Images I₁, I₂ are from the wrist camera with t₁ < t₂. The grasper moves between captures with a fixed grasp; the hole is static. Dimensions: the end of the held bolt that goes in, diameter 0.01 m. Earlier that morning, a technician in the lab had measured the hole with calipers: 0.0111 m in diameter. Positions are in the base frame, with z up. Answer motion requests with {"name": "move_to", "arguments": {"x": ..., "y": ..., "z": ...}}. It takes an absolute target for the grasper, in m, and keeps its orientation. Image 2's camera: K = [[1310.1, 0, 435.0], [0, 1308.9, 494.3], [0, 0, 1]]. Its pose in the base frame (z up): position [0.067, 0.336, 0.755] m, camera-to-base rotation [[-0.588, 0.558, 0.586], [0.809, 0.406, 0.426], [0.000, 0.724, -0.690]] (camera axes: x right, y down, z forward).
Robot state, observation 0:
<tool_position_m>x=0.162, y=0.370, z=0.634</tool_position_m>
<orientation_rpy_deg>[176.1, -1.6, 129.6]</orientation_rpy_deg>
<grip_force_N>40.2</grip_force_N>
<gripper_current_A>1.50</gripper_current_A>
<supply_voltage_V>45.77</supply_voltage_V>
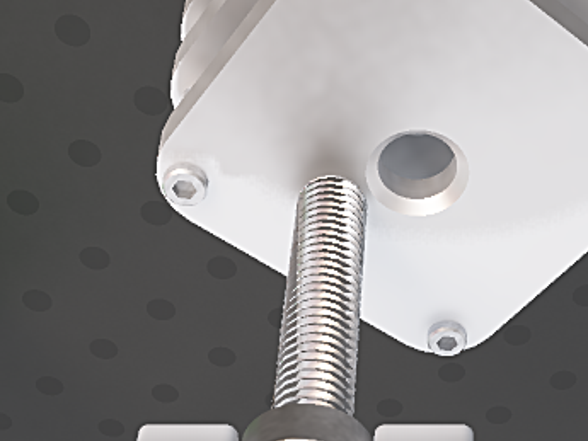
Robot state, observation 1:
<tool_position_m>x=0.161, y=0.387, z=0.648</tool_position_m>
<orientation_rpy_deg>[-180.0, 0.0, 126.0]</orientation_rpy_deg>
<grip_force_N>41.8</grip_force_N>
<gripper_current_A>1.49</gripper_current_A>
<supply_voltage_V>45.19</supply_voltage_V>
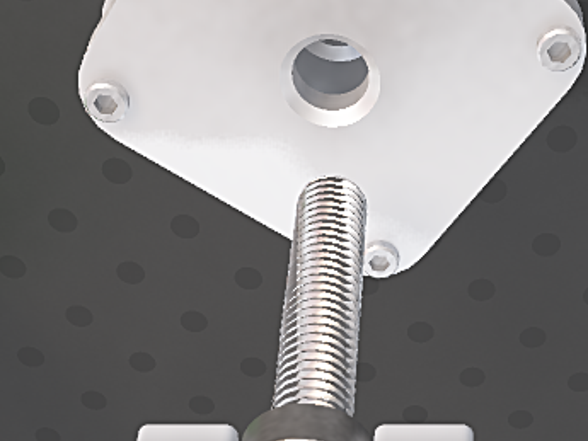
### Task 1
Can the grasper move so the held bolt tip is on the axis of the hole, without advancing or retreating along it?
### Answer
{"name": "move_to", "arguments": {"x": 0.152, "y": 0.380, "z": 0.648}}
